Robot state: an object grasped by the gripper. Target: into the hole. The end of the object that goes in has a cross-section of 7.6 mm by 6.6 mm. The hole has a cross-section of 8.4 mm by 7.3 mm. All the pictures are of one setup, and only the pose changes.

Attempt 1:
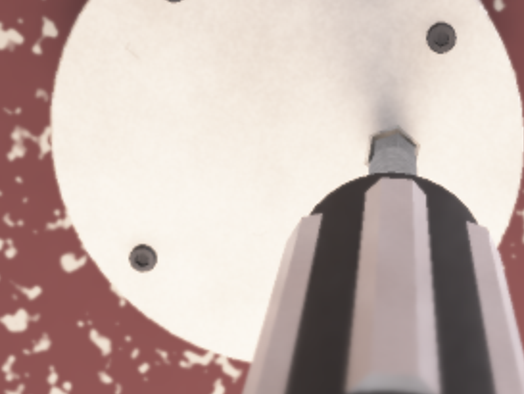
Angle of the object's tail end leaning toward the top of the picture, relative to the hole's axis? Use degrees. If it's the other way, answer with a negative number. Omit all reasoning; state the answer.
0
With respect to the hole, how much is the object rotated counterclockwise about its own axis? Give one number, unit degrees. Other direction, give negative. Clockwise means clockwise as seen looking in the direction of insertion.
0
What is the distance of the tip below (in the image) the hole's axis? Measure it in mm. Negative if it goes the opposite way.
0.0
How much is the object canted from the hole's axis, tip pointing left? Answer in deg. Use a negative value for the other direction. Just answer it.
0

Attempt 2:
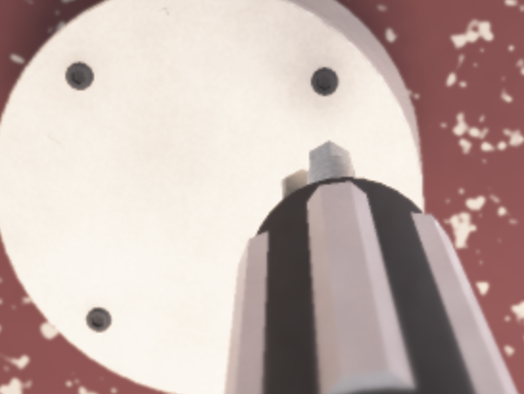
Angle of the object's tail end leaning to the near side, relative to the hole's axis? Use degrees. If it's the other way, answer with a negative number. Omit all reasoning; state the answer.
2
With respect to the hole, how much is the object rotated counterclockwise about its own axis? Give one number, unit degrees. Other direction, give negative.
0
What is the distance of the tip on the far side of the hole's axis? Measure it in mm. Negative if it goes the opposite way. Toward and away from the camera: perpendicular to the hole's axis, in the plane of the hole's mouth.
-10.5
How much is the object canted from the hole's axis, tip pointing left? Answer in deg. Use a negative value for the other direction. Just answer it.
5
